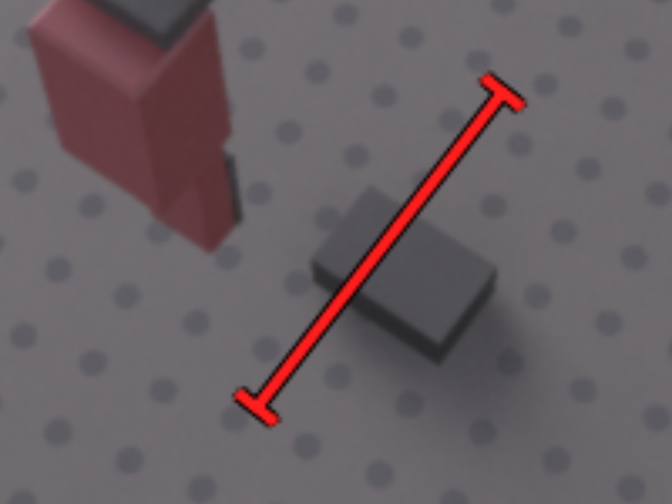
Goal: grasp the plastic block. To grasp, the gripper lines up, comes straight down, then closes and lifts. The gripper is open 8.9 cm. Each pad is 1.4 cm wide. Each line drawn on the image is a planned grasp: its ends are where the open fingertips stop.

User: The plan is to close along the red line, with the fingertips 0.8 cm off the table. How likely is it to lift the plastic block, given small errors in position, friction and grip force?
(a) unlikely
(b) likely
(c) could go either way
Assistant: b
